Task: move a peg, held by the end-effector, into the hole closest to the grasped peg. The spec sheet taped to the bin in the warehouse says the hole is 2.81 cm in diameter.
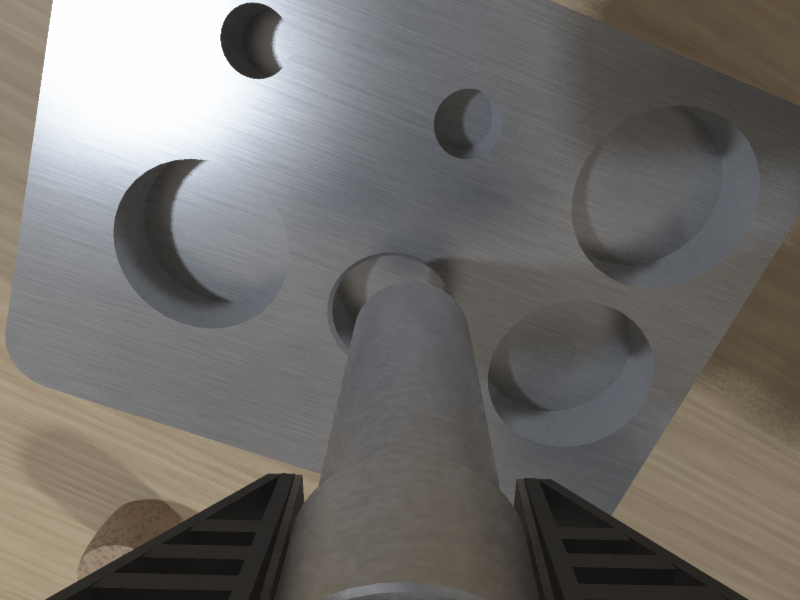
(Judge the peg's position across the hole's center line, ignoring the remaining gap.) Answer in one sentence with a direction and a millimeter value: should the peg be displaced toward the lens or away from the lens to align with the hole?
It should be displaced 3.6 mm away from the lens.
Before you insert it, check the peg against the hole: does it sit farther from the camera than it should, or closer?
Closer
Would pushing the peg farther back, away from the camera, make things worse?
No
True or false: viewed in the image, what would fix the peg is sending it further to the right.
False
